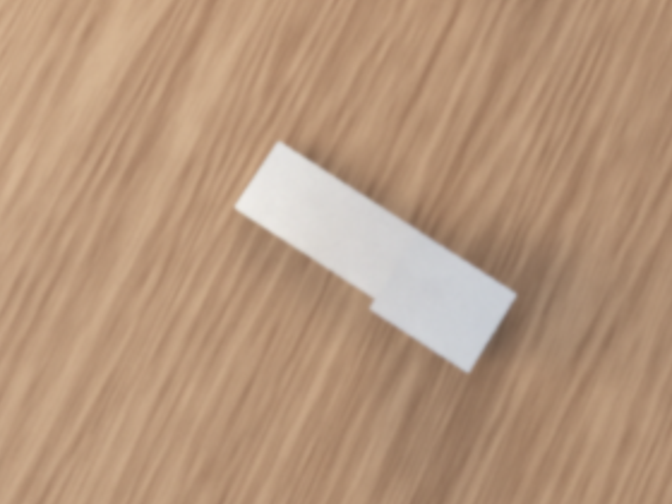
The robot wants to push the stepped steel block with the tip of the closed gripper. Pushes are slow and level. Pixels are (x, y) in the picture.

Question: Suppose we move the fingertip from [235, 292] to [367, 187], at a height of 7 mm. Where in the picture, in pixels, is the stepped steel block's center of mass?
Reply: [408, 273]

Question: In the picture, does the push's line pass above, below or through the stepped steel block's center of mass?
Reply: Above it

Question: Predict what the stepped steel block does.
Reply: It slides, and turns clockwise by about 45° (seen from above).
